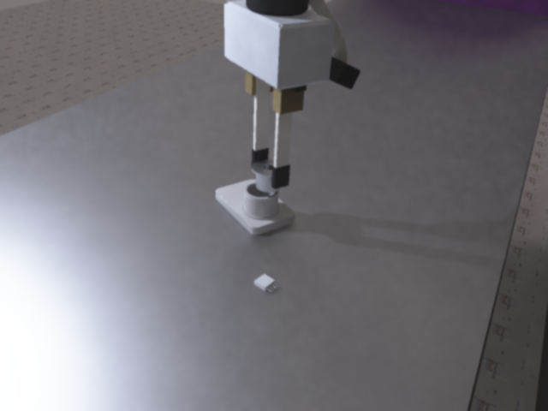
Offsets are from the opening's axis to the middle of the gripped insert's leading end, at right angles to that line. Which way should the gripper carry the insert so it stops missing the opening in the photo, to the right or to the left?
It should carry it to the left.
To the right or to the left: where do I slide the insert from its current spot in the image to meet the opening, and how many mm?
To the left, 8.5 mm
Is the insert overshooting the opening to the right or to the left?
right
